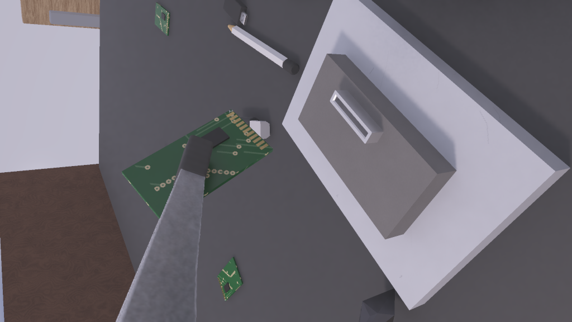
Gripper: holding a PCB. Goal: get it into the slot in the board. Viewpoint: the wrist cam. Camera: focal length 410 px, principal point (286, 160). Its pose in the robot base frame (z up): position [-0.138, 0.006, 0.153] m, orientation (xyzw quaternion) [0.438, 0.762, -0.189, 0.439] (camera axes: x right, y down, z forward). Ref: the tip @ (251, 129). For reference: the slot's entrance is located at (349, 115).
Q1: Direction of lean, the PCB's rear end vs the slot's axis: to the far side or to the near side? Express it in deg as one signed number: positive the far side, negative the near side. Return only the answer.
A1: -1
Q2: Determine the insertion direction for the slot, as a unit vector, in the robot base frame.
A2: [0.00, 0.00, -1.00]
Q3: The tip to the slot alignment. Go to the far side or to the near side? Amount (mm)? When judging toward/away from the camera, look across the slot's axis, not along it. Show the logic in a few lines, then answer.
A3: Tip at (251, 129), slot at (349, 115)
Gap along the axis ≈ 46.6 mm
Pushed straight in, it lands at (342, 124)
Its miss has a component of 7.4 px to the far side
Scale that way ≈ 1.51 px/mm
Offset = 7.4 / 1.51 = 4.9 mm
=> 4.9 mm to the near side
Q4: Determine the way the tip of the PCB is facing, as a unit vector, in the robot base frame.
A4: [-0.35, -0.23, -0.91]
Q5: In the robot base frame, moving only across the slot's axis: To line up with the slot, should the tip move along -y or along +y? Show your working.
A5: Move toward the bottom of the picture ≈ -3.4 mm, along [0.86, 0.51, 0.00]
Move to the far side ≈ -4.9 mm, along [0.51, -0.86, 0.00]
y: -3.4 × 0.51 + -4.9 × -0.86 = 2.5 mm
=> +y
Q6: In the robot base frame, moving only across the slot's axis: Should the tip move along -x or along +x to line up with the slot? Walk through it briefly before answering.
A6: Move toward the bottom of the picture ≈ -3.4 mm, along [0.86, 0.51, 0.00]
Move to the far side ≈ -4.9 mm, along [0.51, -0.86, 0.00]
x: -3.4 × 0.86 + -4.9 × 0.51 = -5.4 mm
=> -x
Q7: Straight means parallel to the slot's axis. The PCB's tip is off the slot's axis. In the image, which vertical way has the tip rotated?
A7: Up
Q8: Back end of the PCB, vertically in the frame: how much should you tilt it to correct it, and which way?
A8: 25°, up
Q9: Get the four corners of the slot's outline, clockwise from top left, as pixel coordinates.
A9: (335, 96), (367, 133), (364, 137), (333, 100)
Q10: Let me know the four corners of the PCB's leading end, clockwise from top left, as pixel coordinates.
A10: (231, 109), (273, 148), (273, 151), (231, 111)
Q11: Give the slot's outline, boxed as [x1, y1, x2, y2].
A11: [333, 96, 367, 137]
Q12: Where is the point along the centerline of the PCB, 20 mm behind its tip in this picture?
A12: (210, 155)
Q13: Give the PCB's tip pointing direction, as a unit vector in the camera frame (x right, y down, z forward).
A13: [0.72, -0.50, 0.47]
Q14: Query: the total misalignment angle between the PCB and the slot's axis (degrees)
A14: 25
